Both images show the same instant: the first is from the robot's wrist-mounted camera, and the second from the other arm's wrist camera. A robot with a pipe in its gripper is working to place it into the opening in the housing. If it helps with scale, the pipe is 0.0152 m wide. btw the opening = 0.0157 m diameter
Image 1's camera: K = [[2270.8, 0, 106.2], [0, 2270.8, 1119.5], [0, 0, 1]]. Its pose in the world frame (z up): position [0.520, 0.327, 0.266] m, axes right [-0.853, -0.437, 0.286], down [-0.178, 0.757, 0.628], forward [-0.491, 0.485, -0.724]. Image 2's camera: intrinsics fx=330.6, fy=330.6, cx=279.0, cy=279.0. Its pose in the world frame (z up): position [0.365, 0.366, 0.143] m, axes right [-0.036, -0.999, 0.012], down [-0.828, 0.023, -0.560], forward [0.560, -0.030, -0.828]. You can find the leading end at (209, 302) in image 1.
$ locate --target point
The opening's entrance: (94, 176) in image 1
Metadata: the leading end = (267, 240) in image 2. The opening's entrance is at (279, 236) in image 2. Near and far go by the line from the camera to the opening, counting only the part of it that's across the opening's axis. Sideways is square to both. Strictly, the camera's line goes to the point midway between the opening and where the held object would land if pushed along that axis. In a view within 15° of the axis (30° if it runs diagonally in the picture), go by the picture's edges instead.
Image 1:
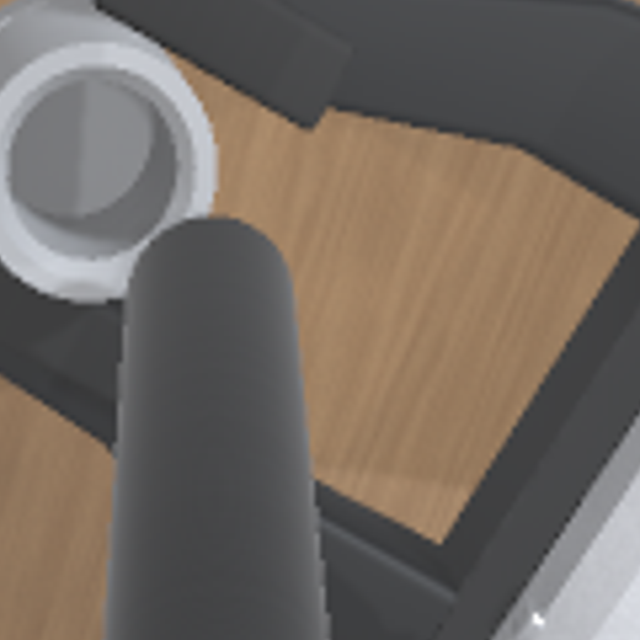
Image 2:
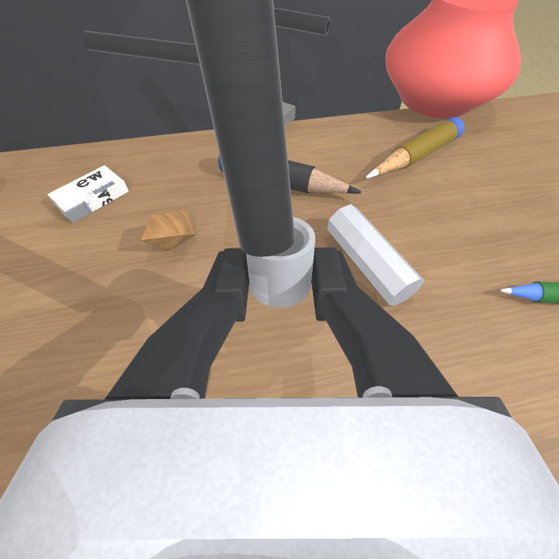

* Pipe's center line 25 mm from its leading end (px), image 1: (211, 408)
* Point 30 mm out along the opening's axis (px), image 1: (148, 280)
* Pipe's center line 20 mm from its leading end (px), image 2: (255, 168)
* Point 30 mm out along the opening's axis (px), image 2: (279, 143)
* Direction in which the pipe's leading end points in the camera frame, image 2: [0.11, 0.77, 0.62]
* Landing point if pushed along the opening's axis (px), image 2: (268, 263)
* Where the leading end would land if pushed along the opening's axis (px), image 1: (192, 271)
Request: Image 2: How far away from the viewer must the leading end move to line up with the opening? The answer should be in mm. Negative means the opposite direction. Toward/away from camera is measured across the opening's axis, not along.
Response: 12.2
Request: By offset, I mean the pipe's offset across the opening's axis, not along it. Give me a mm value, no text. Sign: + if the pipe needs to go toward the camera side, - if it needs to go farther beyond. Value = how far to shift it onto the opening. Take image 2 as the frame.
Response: -12.2
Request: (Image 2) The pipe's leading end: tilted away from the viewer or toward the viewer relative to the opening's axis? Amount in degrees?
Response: 9 deg toward
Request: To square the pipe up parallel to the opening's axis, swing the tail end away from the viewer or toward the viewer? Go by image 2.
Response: Toward
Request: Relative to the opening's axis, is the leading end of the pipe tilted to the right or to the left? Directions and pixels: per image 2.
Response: Right
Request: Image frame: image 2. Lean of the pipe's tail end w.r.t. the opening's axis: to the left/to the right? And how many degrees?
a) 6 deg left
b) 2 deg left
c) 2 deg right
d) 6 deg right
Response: a
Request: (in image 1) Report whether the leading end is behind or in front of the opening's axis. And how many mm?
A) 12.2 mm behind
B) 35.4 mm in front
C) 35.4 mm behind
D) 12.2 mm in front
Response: A
